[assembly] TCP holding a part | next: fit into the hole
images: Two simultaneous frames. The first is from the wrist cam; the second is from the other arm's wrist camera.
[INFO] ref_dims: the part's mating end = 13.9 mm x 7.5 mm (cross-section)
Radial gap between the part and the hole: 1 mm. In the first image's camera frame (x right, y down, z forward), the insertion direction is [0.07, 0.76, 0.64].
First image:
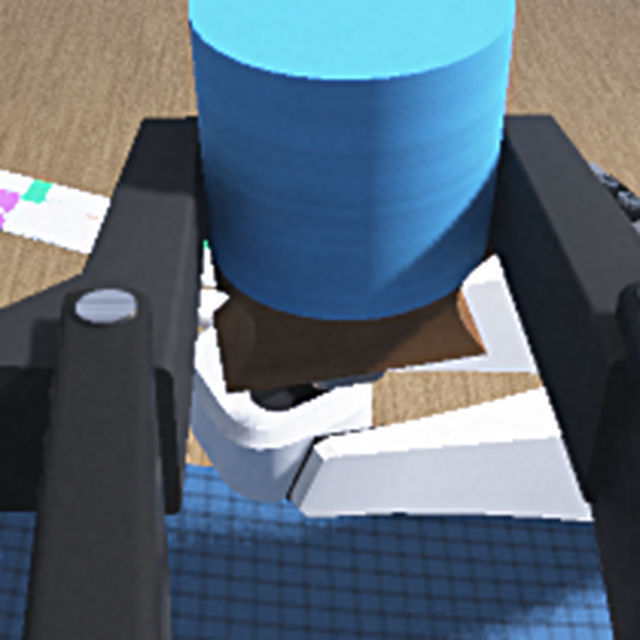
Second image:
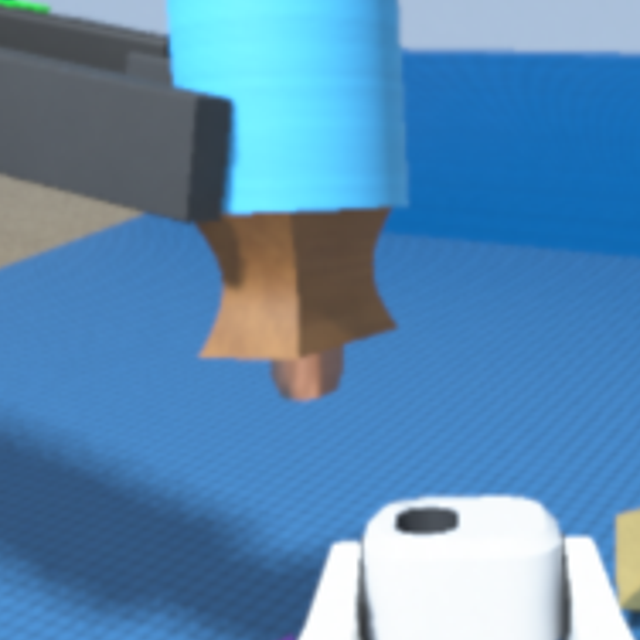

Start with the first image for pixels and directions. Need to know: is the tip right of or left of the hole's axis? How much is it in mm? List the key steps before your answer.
Tip at (346, 370), hole at (296, 381)
Gap along the axis ≈ 18.7 mm
Pushed straight in, it lands at (344, 454)
Its miss has a component of 47.8 px right
Scale that way ≈ 6.65 px/mm
Offset = 47.8 / 6.65 = 7.2 mm
Final answer: 7.2 mm right
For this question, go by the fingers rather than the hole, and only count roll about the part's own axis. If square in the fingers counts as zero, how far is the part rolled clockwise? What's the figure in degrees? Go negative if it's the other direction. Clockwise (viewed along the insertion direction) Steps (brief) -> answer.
Across its tip, its midline runs from (307, 376) to (384, 364)
Square in the fingers, that would run from (307, 371) to (385, 369)
So it's rolled about 9° counterclockwise
Final answer: -9
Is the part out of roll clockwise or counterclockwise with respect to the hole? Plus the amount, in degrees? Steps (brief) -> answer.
Across its tip, its midline runs from (307, 376) to (384, 364)
Matched to the hole, that would run from (312, 386) to (379, 355)
So it's rolled about 19° clockwise
Final answer: 19° clockwise
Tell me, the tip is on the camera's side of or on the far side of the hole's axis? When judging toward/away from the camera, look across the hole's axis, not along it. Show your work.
The first image: tip at (346, 370), hole at (296, 381)
The second image: tip at (310, 393), hole at (426, 520)
Let g be the gap along the axis, d the offset away from the first image's camera, and s the offset to the right in the first image
s ≈ 7.2 mm
In the first image it looks 1.2 mm out along the axis: 0.65 g + 0.76 d - 0.02 s = 1.2
In the second image it looks 18.4 mm out along the axis: 0.96 g - 0.14 d - 0.23 s = 18.4
Solving: g = 18.8 mm, d = -14.3 mm
Final answer: Camera's side
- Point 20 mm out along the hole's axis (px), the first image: (293, 288)
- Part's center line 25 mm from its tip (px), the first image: (349, 231)
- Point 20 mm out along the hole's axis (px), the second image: (422, 383)
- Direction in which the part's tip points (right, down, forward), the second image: [0.04, 0.97, 0.22]
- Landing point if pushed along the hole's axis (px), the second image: (316, 520)
